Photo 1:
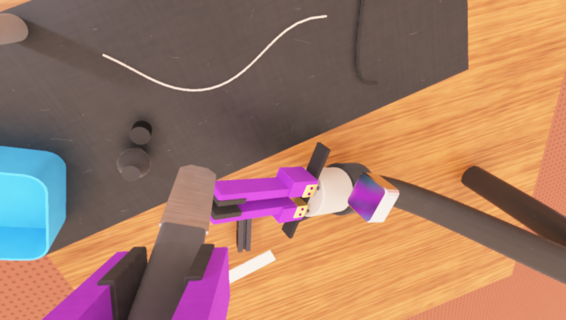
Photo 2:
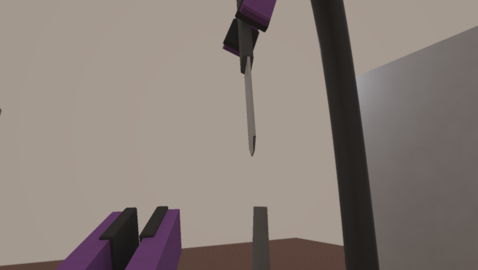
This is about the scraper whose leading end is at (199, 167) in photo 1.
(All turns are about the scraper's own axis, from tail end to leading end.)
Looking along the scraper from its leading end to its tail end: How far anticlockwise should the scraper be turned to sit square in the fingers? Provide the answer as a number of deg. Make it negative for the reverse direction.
-18
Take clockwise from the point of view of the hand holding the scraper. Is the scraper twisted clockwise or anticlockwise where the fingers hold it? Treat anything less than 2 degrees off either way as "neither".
clockwise
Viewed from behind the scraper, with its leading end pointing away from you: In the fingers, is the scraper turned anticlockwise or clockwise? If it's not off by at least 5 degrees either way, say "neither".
clockwise
